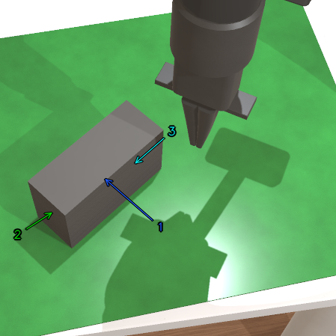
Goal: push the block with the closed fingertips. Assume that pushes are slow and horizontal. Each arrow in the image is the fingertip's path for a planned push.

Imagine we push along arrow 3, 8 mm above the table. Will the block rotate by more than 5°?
No.
